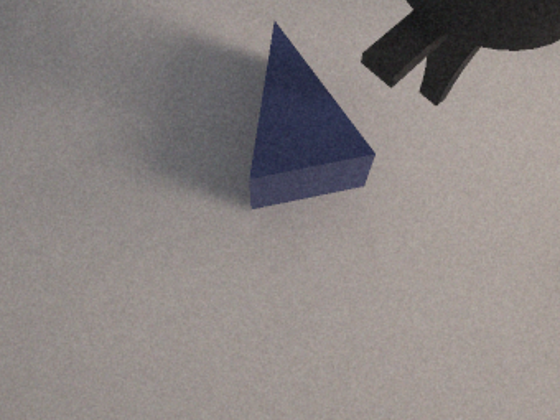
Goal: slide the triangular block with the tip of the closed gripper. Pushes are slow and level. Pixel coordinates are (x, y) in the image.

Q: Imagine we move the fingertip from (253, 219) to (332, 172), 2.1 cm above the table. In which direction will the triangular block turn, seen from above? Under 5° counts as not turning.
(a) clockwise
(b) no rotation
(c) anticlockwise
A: c
